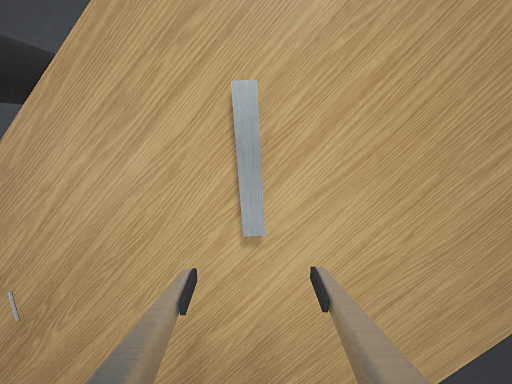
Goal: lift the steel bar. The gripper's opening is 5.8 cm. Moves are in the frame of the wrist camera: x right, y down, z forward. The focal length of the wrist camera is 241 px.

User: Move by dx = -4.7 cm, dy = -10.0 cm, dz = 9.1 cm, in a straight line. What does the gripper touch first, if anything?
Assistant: The steel bar
